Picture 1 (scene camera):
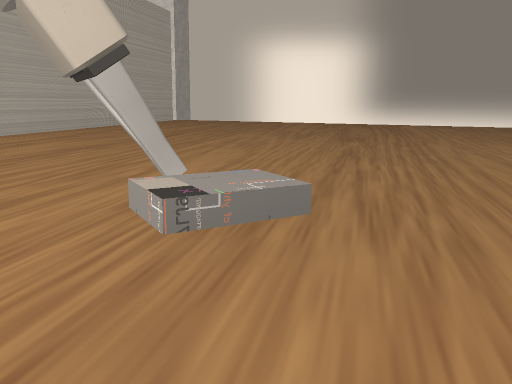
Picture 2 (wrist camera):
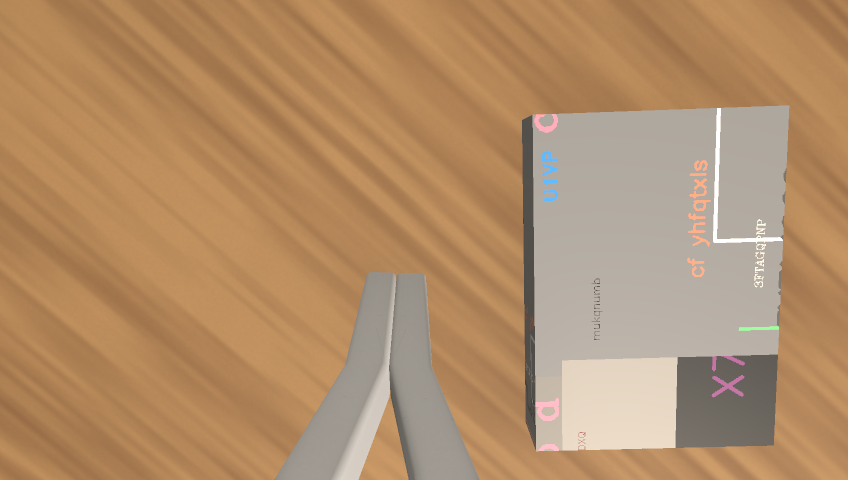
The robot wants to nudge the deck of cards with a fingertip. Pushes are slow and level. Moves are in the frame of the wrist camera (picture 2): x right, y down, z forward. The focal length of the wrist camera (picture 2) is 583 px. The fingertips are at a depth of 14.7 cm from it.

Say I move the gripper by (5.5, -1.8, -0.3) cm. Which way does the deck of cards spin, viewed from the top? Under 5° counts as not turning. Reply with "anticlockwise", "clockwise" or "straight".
clockwise

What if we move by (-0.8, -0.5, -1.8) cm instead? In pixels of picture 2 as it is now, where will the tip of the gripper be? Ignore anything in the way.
(358, 279)
